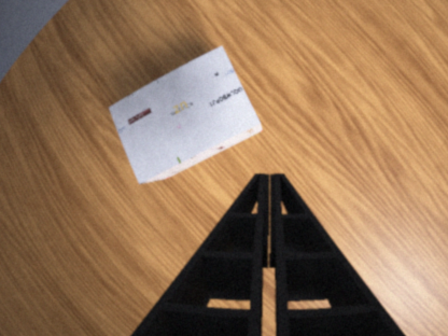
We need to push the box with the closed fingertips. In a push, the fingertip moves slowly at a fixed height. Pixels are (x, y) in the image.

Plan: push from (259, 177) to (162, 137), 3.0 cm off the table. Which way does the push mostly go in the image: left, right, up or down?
left

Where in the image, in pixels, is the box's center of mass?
(189, 119)

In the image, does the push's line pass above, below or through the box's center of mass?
Below it

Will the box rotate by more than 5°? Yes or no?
Yes
